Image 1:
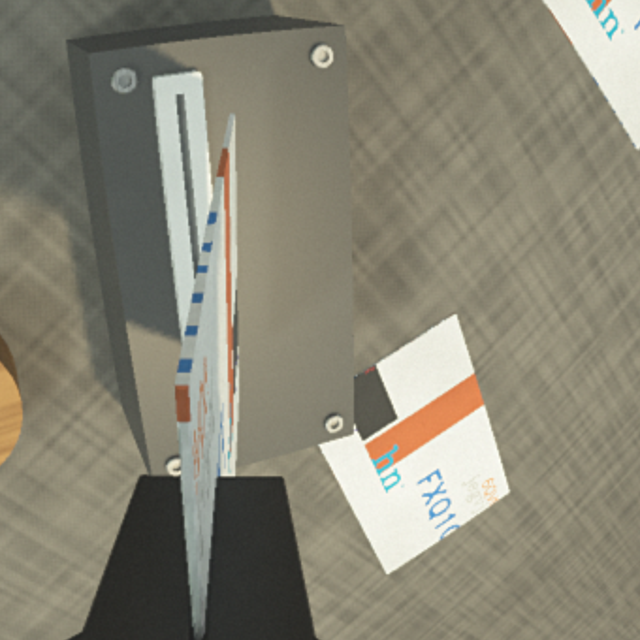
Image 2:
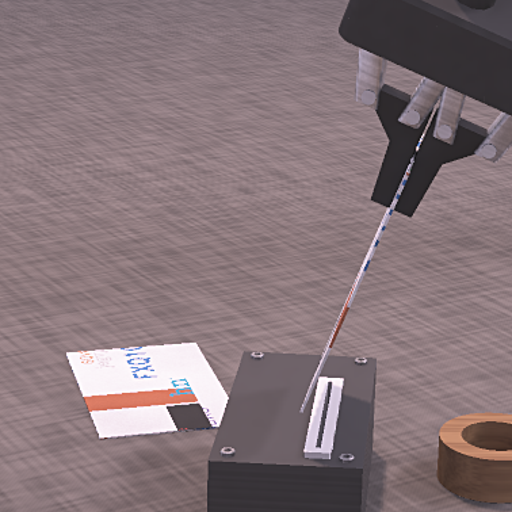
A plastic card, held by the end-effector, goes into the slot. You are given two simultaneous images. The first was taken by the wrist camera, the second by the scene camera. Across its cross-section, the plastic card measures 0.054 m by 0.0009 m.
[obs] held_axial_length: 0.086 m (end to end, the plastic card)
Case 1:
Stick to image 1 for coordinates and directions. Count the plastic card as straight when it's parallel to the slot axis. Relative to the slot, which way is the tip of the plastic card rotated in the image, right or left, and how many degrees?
Right, 20 degrees
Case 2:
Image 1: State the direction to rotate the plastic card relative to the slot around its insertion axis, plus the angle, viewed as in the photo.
counterclockwise, 4°
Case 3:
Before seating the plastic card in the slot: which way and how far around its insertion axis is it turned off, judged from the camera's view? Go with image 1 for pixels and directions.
clockwise 4°
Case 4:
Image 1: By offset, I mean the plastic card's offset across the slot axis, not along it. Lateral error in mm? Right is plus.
4.5 mm
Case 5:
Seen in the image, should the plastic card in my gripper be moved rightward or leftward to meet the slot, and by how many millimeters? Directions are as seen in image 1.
Leftward, 4.5 mm
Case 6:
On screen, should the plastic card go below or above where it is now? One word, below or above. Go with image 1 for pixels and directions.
above
